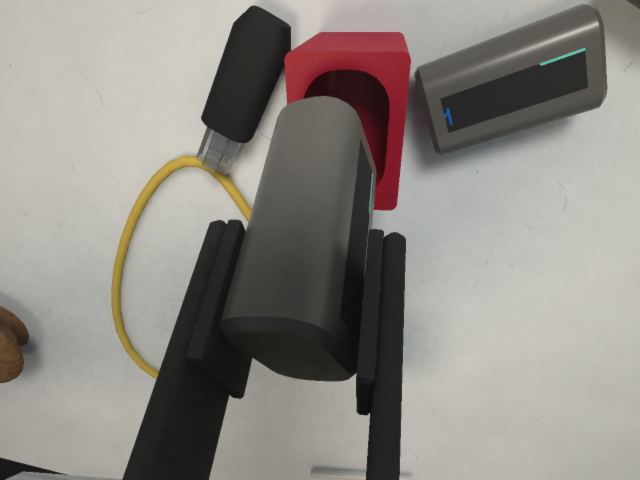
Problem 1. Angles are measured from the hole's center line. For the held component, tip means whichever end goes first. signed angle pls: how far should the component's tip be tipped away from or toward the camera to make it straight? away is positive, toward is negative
+24.7°

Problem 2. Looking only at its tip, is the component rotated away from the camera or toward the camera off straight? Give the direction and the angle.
Toward the camera, 24.7°

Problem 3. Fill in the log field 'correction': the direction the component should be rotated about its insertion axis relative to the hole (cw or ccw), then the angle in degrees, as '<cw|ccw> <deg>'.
cw 15.0

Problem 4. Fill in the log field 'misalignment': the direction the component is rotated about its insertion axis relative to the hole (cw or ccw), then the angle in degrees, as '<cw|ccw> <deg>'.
ccw 15.0

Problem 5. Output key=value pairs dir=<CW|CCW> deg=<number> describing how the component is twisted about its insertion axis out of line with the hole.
dir=CCW deg=15.0

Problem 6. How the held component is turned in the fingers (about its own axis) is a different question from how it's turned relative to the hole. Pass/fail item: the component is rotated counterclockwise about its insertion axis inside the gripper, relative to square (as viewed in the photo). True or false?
True

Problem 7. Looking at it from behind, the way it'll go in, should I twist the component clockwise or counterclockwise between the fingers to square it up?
clockwise

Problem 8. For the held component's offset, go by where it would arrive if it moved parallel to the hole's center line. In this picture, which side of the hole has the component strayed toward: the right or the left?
It has strayed toward the left.

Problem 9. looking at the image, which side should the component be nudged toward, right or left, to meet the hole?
right

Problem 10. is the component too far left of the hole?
yes

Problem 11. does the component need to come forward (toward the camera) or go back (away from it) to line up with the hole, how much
back, 0.9 mm

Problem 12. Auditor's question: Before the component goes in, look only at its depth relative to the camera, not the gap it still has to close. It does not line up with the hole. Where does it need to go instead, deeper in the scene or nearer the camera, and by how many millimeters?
Deeper in the scene, 0.9 mm
